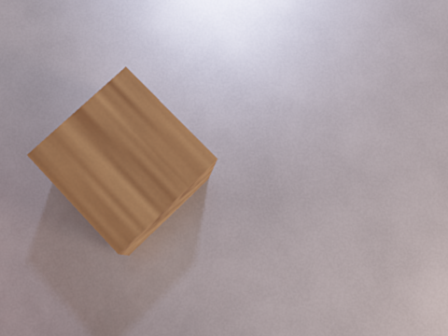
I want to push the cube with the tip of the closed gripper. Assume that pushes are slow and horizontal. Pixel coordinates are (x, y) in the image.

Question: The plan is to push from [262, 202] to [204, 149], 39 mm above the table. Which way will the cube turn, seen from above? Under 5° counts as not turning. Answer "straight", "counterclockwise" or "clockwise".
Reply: counterclockwise
